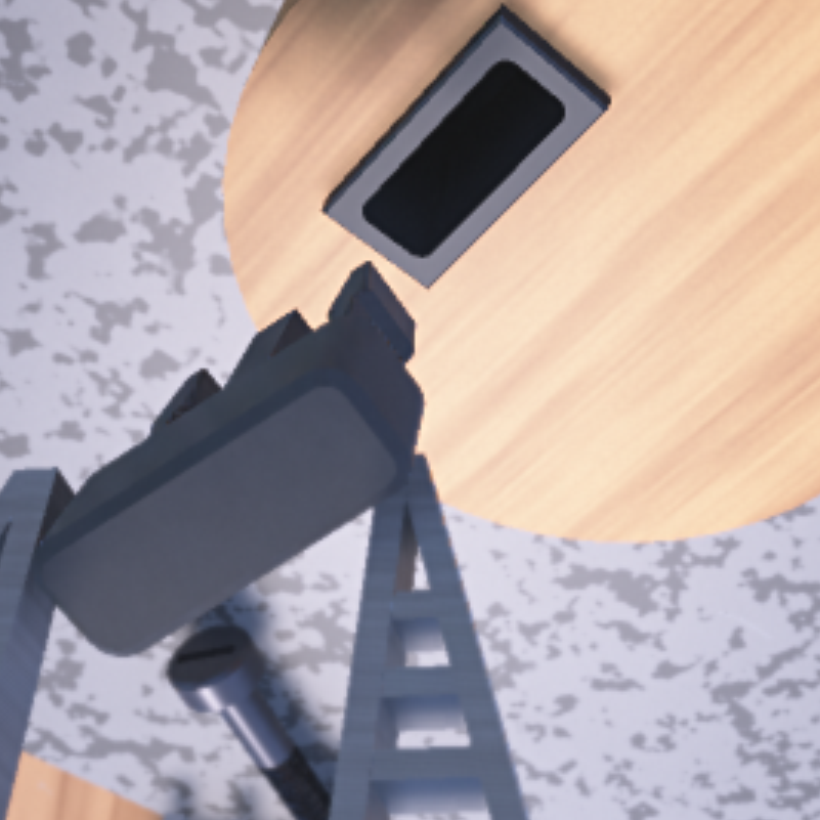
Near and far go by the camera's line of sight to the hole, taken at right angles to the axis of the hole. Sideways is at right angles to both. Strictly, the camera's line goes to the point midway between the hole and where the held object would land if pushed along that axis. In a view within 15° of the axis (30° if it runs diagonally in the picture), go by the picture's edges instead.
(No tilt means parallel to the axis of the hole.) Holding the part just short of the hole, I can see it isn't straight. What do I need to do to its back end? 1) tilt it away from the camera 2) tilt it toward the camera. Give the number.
1

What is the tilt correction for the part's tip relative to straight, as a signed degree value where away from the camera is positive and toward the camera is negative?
-21°

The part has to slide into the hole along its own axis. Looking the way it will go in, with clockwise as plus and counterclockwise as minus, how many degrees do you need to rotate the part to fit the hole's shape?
-16°

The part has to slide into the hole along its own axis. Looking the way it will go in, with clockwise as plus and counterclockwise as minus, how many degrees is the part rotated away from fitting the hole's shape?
+16°

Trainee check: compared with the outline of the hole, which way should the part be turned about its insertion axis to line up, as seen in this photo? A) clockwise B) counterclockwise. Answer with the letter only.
B

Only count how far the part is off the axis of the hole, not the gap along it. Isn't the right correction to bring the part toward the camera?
Yes

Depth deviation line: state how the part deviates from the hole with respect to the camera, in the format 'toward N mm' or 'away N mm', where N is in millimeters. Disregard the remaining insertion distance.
away 10.5 mm

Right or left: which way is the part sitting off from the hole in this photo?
left

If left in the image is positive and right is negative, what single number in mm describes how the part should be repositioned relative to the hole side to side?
-9.6 mm

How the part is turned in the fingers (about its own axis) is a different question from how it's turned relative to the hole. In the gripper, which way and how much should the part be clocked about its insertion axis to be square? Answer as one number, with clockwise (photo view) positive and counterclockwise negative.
28°

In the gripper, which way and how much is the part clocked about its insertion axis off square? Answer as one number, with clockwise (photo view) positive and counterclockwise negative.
-28°

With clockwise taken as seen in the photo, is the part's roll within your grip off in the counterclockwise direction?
Yes
